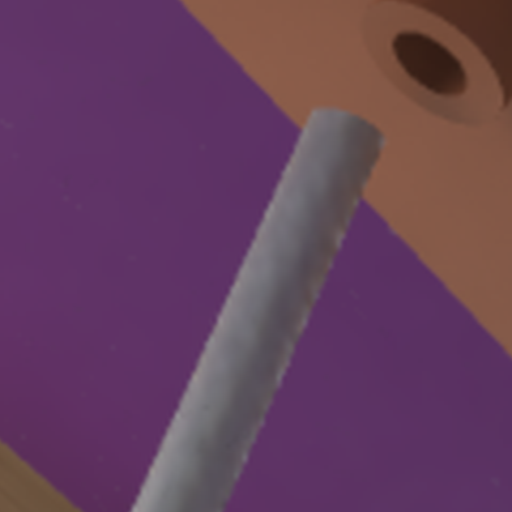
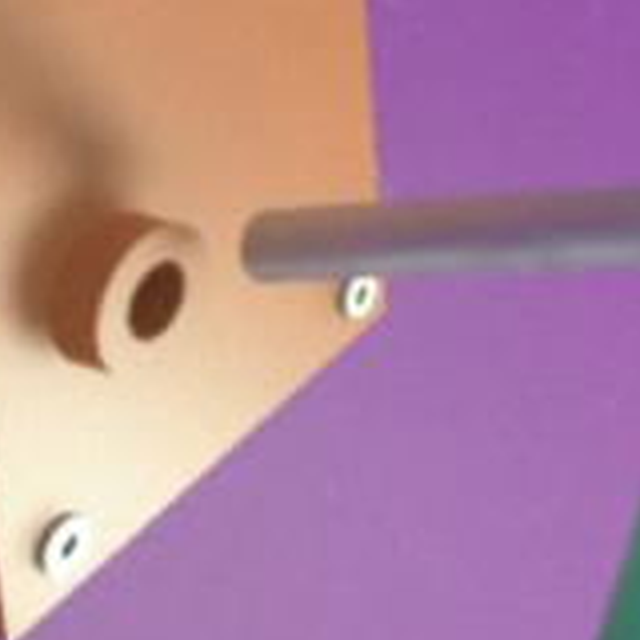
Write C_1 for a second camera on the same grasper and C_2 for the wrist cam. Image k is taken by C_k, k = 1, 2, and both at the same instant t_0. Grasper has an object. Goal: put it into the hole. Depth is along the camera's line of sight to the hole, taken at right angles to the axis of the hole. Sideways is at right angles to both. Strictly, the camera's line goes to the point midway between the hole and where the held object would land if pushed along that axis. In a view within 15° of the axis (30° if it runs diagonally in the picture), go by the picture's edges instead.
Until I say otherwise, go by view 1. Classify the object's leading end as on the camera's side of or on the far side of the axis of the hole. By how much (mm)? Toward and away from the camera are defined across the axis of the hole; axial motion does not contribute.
Far side, 8.8 mm

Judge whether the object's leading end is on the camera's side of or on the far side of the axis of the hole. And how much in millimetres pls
Far side, 8.8 mm

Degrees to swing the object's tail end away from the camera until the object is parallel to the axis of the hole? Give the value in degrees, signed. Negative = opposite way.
-3.3

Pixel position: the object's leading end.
(347, 127)

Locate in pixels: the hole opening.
(429, 64)

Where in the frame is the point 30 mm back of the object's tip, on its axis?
(197, 465)

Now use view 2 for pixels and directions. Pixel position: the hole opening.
(157, 300)

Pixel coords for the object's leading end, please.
(267, 246)

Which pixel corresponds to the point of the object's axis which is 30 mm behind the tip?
(542, 229)

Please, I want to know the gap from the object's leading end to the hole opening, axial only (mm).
4.1 mm

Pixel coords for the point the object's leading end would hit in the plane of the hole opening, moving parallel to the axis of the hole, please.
(230, 236)

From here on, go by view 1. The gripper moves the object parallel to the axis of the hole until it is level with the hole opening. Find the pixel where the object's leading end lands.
(379, 92)

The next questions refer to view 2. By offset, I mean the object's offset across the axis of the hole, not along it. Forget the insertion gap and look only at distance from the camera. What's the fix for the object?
Move it toward the camera.

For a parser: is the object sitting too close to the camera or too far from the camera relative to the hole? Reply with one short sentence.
It is too far from the camera.
